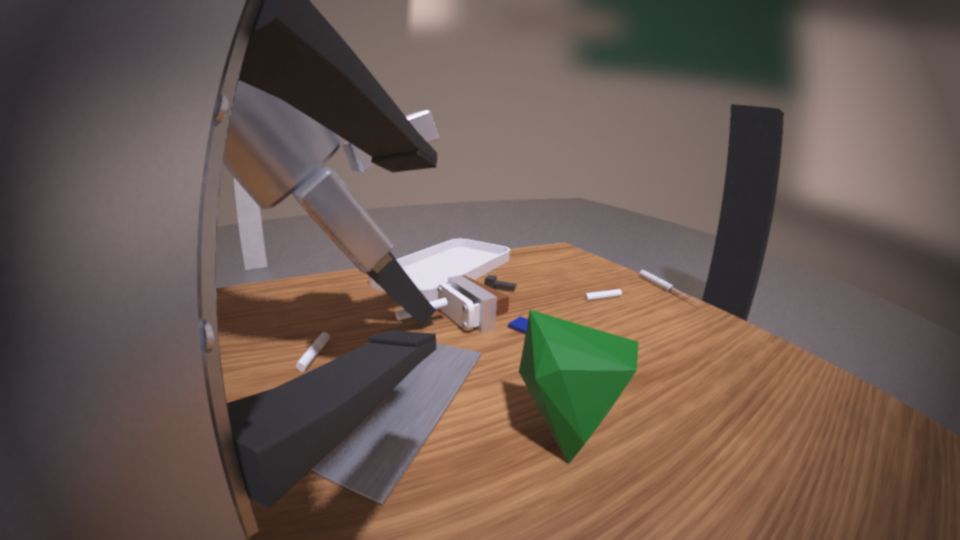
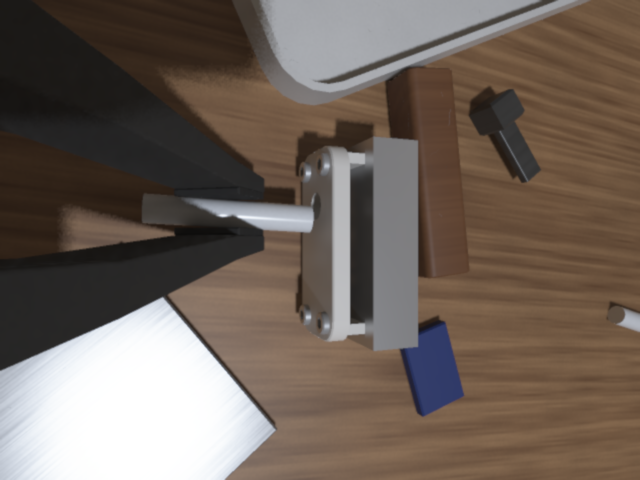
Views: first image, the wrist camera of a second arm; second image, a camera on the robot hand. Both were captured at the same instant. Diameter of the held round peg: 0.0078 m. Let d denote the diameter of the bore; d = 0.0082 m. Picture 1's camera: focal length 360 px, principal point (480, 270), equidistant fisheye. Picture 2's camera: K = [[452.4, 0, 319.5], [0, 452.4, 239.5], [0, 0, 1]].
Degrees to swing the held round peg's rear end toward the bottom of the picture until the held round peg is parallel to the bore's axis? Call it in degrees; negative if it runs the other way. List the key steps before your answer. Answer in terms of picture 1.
Tip at (445, 302)
30 mm back along its center line: (414, 311)
If it were straight, that would be at (414, 309)
The difference has a component of 1.6 px toward the bottom of the picture
At about 1.18 px/mm, that's 1.6 / 1.18 = 1.4 mm
Its rear end leans asin(1.4 / 30) = 3° that way, so its tip points toward the top of the picture
Answer: -3
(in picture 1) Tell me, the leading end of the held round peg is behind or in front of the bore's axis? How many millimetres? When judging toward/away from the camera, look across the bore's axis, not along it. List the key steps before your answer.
Picture 1: tip at (445, 302), bore at (446, 301)
Picture 2: tip at (309, 219), bore at (316, 206)
Let g be the gap along the axis, d the offset away from picture 1's camera, and s the offset downward in picture 1
s ≈ 0.2 mm
In picture 1 it looks 0.4 mm out along the axis: 0.9 g + 0.43 d = 0.4
In picture 2 it looks 3.9 mm across the axis (down is positive): -0.84 d + 0.54 s = 3.9
Solving: g = 2.6 mm, d = -4.5 mm
Answer: 4.5 mm in front
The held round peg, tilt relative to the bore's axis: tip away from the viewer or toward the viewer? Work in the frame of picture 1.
toward
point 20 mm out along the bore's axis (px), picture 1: (426, 306)
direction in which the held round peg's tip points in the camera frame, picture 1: [0.86, -0.22, 0.46]
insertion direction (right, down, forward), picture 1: [0.83, -0.16, 0.53]
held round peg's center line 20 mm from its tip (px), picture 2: (241, 214)
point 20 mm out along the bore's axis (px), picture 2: (249, 204)
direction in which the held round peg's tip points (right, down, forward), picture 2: [0.96, 0.05, 0.28]
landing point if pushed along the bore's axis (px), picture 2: (318, 219)
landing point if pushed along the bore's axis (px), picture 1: (448, 301)
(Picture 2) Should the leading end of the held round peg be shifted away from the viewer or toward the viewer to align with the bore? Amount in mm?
2.1 mm away
